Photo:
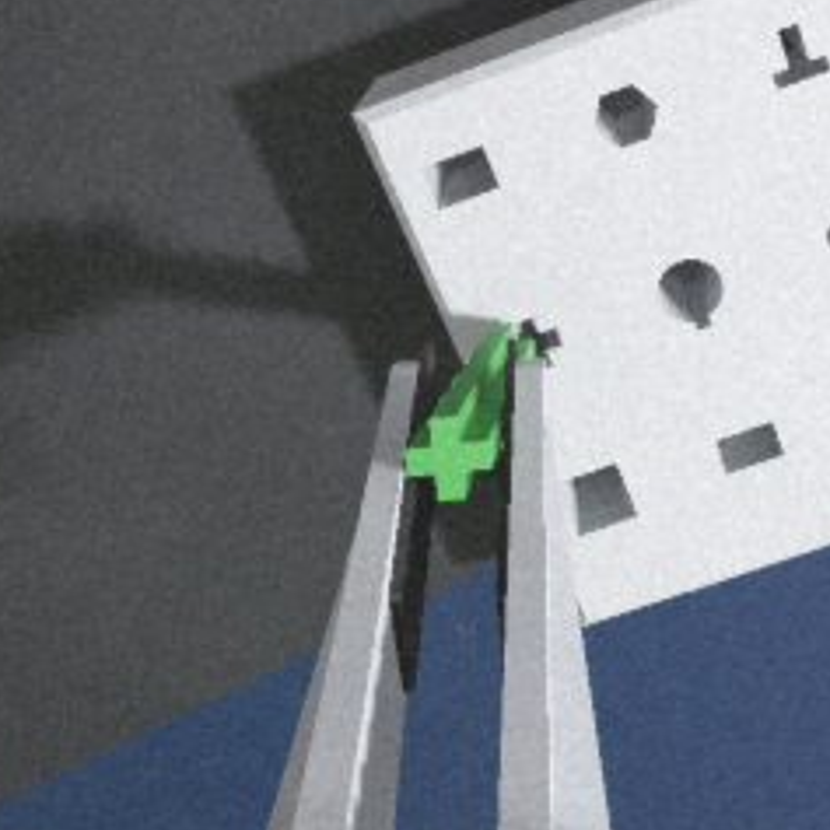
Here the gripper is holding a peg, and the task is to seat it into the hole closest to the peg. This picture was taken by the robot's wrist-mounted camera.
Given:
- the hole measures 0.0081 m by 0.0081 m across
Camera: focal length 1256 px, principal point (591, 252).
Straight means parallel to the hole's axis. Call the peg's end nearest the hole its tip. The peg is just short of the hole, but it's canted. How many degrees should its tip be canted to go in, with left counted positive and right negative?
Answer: +4°
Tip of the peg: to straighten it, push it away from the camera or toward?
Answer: Toward
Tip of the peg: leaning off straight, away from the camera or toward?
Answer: Away
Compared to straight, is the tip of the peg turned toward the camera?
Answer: No
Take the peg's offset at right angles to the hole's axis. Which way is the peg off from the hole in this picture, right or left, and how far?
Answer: Left, 3.5 mm
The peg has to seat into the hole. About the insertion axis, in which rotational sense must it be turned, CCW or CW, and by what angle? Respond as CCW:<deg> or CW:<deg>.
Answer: CCW:14
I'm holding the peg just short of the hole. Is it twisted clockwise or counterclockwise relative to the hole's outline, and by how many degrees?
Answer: Clockwise, 14 degrees.
